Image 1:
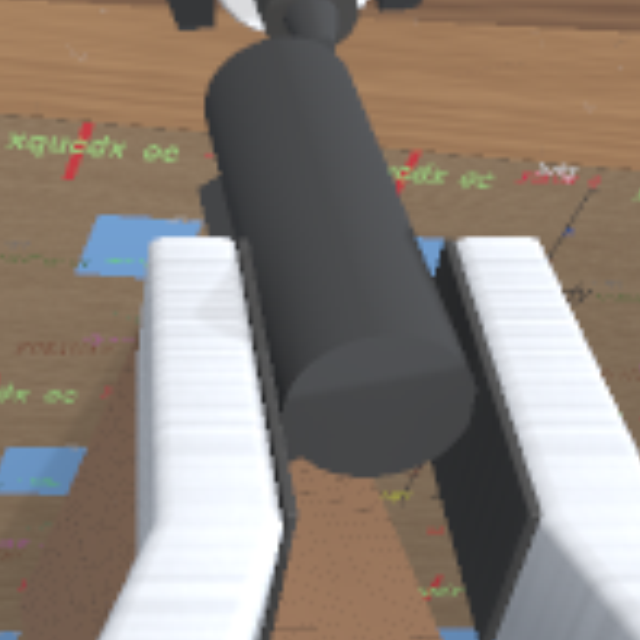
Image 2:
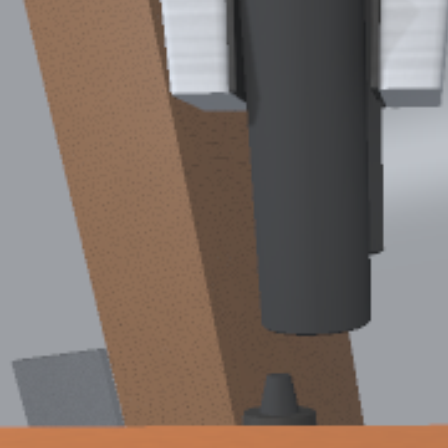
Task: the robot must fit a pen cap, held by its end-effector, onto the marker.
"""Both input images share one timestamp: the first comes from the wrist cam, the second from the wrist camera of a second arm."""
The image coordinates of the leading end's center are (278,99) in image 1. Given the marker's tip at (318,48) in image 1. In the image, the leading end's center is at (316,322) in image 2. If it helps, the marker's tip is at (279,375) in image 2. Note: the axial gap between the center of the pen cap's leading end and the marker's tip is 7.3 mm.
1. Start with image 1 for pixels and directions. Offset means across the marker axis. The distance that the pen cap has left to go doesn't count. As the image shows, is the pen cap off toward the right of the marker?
No
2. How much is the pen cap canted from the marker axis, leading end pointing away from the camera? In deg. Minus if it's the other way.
7
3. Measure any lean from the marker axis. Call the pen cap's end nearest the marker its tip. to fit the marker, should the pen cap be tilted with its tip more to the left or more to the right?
right
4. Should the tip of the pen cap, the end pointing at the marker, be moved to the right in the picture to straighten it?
Yes
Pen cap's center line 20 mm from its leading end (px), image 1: (319,225)
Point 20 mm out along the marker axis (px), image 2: (276,227)
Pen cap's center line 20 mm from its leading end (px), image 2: (309,170)
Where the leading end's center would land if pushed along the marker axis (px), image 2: (316,375)
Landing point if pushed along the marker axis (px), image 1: (267,52)
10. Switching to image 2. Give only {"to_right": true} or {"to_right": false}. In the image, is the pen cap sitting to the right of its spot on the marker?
{"to_right": true}
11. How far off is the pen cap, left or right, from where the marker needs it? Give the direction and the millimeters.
5.3 mm right
